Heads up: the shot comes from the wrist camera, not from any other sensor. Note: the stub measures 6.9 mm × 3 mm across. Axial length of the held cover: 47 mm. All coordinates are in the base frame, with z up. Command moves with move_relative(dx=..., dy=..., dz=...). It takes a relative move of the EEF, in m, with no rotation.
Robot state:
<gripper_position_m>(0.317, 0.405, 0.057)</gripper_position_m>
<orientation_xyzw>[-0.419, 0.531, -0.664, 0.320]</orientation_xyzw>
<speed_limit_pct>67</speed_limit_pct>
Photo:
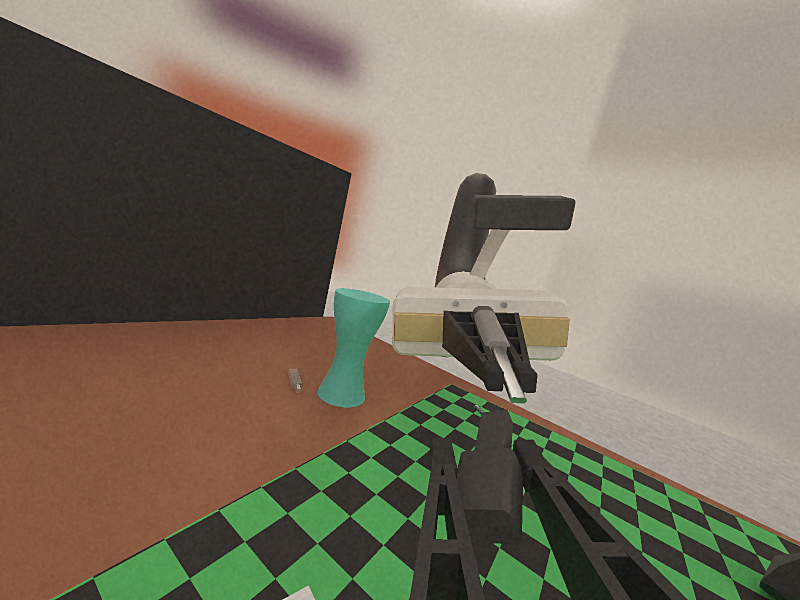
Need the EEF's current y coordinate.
0.405
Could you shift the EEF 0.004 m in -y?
move_relative(dx=0.000, dy=-0.004, dz=0.000)
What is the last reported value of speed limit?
67%
